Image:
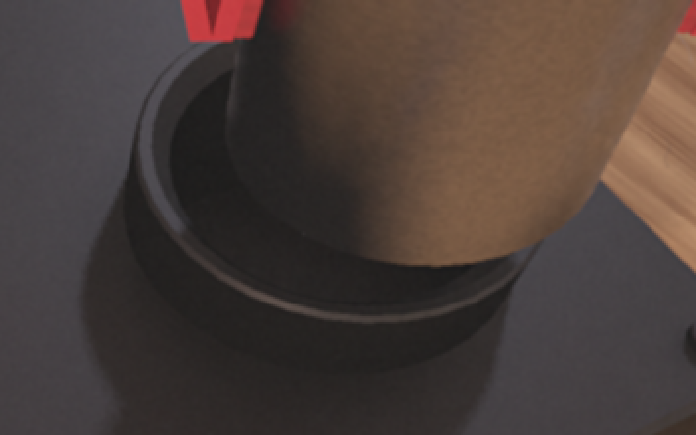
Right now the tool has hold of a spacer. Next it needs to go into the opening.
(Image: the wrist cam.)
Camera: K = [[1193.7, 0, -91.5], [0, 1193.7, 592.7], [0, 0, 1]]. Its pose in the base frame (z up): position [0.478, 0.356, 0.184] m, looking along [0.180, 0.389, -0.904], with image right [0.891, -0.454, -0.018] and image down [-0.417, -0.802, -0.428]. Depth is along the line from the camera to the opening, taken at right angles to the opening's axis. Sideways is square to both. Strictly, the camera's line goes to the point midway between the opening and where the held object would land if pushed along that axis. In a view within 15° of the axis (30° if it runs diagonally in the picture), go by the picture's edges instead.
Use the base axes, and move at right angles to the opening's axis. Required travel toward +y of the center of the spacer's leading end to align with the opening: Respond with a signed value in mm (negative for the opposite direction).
5.4

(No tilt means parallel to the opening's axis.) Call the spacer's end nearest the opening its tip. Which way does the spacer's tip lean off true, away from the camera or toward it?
Toward

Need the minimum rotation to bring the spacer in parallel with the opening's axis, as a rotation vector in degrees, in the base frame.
[5, 2, 0]

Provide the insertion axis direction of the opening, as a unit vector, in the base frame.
[0.00, 0.00, -1.00]

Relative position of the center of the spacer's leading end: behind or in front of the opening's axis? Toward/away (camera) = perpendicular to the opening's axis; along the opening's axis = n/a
in front

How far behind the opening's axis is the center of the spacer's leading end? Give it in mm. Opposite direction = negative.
-2.9

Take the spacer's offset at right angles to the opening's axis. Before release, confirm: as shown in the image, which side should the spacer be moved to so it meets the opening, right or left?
Left

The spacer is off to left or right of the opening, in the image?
Right

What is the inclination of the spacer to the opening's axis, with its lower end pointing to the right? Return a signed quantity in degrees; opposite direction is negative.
5

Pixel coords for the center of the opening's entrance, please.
(343, 153)

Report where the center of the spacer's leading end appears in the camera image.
(409, 132)

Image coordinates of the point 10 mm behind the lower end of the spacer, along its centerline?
(443, 30)

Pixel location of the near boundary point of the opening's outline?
(289, 274)

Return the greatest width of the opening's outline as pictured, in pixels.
348

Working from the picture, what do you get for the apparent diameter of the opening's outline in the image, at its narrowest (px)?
248

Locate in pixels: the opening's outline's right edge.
(513, 208)

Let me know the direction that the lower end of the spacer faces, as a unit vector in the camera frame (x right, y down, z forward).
[0.09, 0.49, 0.87]

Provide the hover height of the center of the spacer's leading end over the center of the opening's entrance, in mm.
6.9

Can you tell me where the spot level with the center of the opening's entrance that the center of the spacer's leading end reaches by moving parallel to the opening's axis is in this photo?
(382, 190)

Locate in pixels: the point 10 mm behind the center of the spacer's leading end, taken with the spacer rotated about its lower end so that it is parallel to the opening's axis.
(454, 35)
